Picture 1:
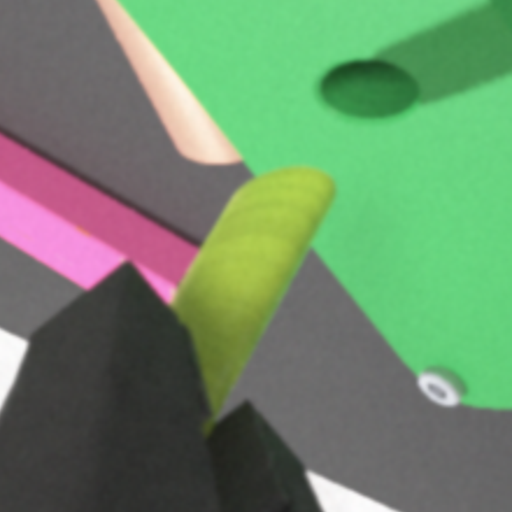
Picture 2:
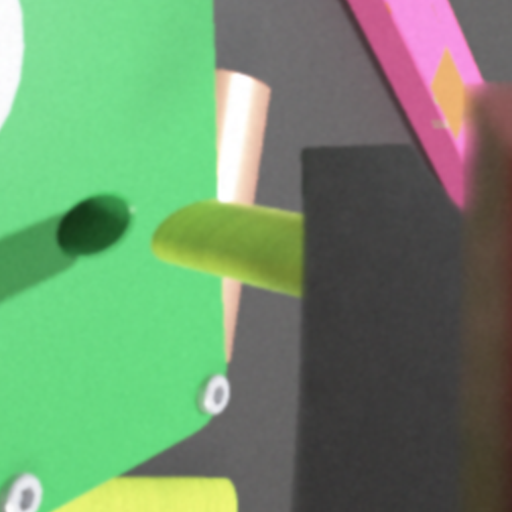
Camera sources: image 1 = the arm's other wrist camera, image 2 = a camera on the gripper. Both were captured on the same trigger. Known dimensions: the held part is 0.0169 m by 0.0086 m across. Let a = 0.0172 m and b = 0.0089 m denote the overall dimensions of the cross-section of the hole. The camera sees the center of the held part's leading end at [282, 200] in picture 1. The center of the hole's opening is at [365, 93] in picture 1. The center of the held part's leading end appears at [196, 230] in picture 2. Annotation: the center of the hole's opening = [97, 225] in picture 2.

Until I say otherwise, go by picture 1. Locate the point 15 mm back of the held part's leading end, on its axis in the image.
[233, 285]
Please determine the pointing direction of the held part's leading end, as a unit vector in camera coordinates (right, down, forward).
[0.44, -0.68, 0.58]
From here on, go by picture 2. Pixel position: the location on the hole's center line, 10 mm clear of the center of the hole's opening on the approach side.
[150, 231]
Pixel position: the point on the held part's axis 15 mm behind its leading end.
[264, 245]
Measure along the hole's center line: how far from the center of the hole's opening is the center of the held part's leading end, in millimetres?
18.2 mm
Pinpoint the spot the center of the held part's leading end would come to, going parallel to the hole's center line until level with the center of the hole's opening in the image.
[98, 219]
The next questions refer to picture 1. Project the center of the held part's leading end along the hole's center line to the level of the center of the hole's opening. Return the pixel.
[367, 98]
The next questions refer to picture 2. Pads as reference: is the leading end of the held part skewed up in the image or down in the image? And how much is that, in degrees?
5° down
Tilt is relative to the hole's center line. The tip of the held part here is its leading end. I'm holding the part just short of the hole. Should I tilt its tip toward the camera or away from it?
Toward the camera.
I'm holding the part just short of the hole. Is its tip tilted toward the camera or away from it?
Away from the camera.
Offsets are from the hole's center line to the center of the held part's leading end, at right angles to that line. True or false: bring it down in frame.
True
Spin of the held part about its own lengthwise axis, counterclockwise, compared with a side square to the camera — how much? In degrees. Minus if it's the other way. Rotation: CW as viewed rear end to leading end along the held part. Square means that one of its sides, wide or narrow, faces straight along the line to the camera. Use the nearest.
24
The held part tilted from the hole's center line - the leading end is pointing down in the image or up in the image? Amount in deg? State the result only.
4° up
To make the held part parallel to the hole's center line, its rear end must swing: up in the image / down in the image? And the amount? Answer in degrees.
4° up
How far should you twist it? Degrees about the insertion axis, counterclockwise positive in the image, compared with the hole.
-5
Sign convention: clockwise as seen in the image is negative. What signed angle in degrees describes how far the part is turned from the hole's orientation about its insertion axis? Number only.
5
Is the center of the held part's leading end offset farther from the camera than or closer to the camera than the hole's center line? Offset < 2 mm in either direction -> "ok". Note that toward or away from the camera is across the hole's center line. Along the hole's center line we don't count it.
ok
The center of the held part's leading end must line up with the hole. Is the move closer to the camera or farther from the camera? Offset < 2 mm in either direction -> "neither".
neither
